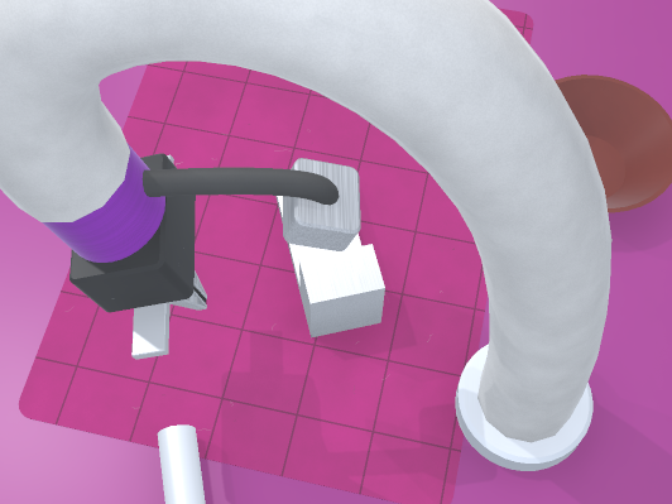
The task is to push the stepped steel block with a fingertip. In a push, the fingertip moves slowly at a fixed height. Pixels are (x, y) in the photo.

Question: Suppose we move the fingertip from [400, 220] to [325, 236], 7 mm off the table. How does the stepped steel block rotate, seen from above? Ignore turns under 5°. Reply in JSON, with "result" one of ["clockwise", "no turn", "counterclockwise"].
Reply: {"result": "counterclockwise"}
